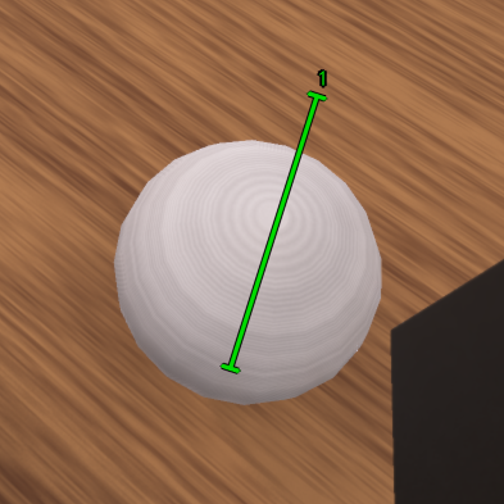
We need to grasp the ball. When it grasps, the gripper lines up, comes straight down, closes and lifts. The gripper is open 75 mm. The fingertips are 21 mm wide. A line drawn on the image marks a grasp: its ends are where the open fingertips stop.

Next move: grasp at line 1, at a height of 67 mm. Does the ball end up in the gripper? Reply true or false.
false
